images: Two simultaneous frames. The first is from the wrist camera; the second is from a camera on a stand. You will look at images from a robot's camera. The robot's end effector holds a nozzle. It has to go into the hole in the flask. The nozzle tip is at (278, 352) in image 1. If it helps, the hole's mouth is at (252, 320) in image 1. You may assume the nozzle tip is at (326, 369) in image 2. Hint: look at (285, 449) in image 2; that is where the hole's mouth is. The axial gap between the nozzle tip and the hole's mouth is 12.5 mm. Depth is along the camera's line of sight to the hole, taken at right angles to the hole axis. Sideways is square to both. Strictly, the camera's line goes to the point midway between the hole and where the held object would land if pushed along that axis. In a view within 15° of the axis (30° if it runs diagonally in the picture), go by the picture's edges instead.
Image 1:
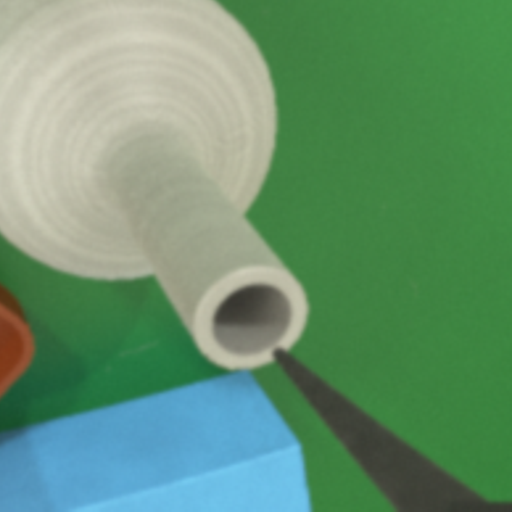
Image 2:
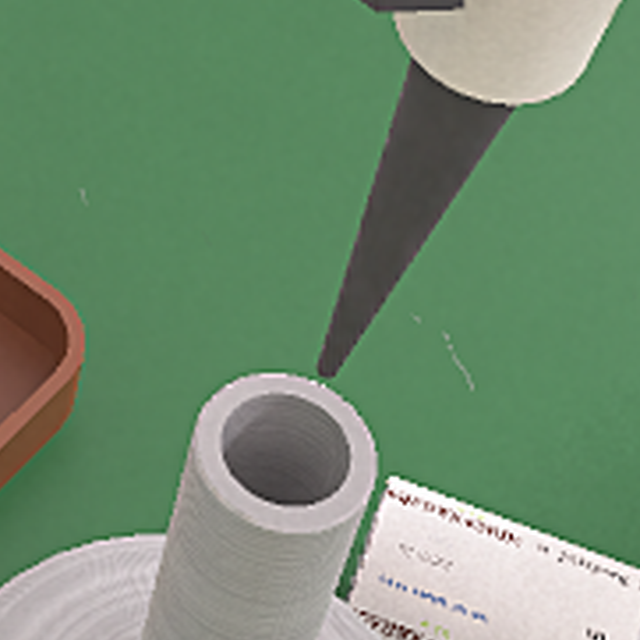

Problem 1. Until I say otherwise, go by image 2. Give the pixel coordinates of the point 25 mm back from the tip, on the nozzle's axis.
(394, 226)
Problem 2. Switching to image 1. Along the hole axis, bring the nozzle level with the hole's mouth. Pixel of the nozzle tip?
(246, 310)
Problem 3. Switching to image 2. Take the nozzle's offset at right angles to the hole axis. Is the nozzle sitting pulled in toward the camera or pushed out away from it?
Pushed out away from the camera, 1.6 mm.
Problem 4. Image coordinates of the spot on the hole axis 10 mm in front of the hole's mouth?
(303, 392)
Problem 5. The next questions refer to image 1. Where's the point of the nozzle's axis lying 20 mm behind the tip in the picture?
(348, 422)
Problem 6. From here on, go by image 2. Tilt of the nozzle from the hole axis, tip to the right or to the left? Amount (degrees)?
4° left
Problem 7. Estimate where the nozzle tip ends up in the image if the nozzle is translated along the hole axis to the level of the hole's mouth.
(303, 440)
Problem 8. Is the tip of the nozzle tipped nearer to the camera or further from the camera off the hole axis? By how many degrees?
3° further
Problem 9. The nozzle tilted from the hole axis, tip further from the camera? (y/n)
Yes
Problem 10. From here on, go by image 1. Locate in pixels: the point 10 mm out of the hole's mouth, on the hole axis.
(277, 353)
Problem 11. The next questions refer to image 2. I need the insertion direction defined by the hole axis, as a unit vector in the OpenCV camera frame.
[-0.04, 0.67, 0.74]
